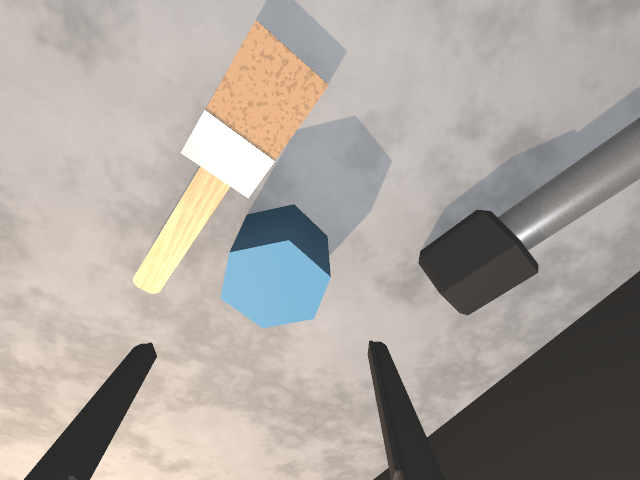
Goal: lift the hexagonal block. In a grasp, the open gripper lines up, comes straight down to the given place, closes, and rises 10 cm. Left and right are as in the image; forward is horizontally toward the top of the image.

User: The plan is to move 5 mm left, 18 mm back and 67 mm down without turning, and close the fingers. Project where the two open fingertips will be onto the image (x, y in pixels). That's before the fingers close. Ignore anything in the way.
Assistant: (208, 276) and (339, 275)

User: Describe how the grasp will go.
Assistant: It's held firmly, and lifts cleanly.

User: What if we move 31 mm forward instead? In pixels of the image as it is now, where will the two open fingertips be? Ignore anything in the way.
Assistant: (127, 277) and (376, 276)

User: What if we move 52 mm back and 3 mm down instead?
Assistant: (189, 426) and (358, 423)

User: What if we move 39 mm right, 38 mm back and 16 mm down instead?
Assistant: (280, 377) and (441, 375)

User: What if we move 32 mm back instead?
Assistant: (176, 405) and (361, 402)

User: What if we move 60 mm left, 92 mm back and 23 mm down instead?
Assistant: (109, 432) and (242, 430)

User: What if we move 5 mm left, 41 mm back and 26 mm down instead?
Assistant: (191, 366) and (343, 364)
